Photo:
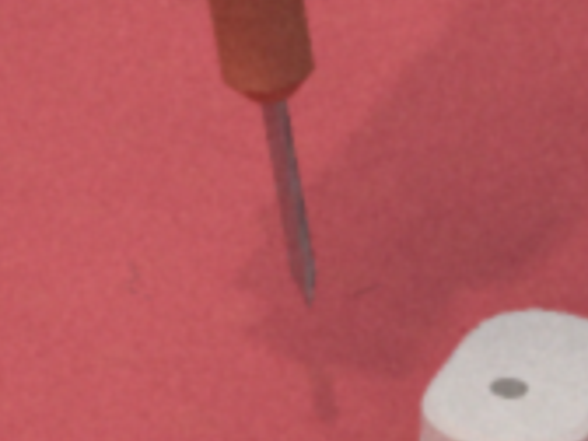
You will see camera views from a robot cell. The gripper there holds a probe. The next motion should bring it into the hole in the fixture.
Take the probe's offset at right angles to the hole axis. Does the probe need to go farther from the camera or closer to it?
Closer to the camera, by 4 mm.

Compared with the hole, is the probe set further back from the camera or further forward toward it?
Further back

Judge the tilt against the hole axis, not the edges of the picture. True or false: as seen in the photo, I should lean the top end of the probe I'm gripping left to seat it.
False

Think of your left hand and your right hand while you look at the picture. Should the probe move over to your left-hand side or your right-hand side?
It should move over to the right-hand side.
